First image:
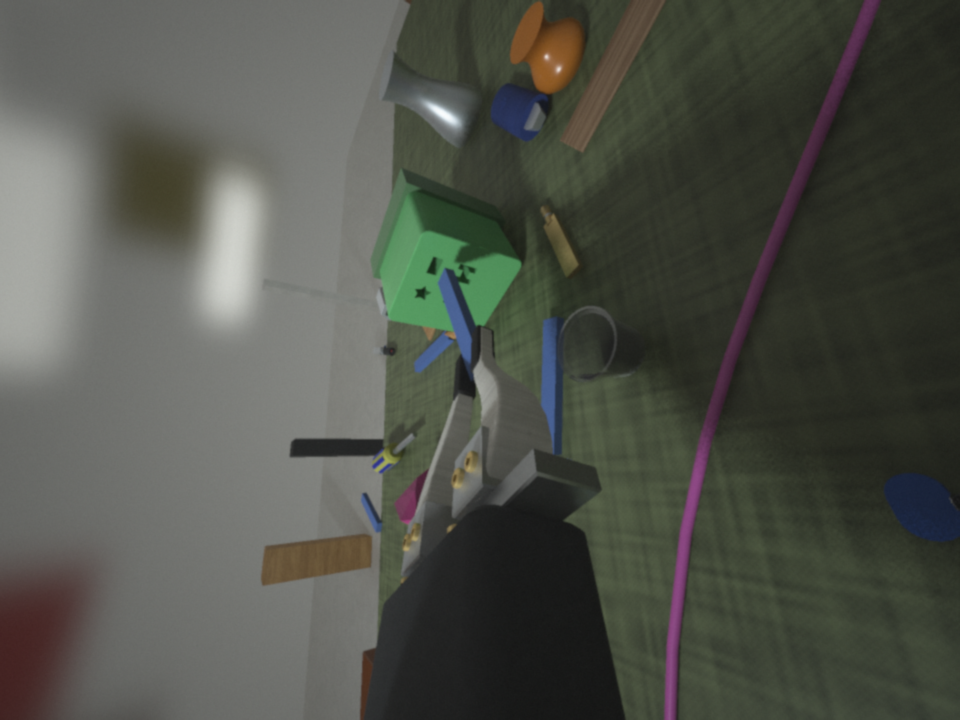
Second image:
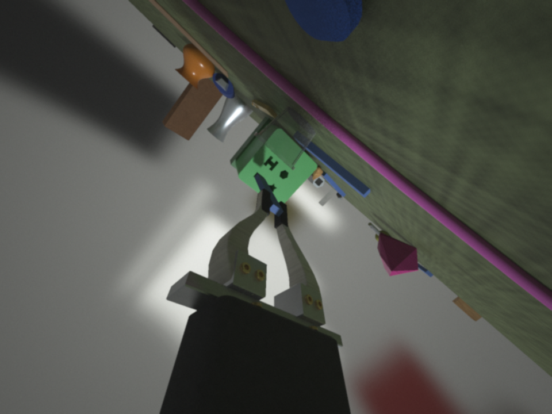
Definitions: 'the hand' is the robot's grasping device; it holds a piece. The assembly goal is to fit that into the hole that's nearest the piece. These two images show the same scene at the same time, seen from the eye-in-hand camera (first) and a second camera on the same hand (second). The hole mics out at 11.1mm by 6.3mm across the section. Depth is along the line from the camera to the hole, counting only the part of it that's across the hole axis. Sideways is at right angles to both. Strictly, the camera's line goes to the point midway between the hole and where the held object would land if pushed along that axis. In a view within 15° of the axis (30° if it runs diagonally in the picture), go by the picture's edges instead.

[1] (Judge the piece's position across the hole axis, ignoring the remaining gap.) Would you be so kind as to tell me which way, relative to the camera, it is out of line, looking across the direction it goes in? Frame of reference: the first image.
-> Toward the camera

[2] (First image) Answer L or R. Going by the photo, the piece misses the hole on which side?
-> R

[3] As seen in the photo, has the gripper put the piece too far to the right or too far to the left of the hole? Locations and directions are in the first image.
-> It has put it too far to the right.

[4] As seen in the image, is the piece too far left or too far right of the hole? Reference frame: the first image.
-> Too far right
